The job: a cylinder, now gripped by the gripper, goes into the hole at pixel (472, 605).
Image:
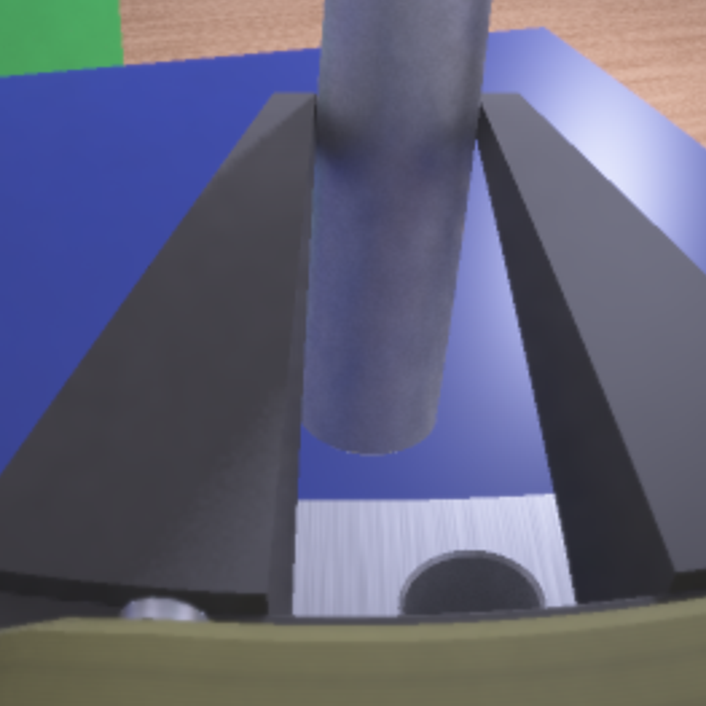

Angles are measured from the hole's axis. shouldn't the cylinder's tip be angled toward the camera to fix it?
no

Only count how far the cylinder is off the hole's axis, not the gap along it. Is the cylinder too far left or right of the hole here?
left

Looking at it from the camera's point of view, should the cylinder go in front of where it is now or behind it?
front

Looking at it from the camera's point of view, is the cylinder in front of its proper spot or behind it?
behind

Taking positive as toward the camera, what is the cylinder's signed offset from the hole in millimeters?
-7.3 mm

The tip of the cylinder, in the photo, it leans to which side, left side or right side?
left

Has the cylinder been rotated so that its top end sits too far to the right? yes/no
yes

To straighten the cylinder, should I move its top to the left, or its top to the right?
Top to the left
